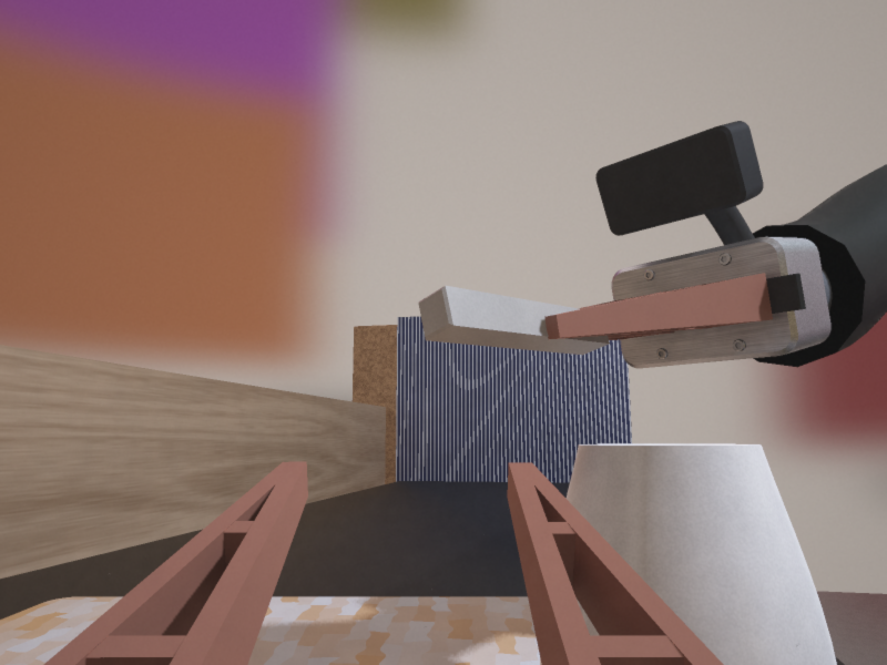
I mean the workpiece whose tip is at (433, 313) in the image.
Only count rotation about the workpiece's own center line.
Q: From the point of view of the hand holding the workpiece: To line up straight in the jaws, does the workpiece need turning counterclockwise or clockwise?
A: Counterclockwise
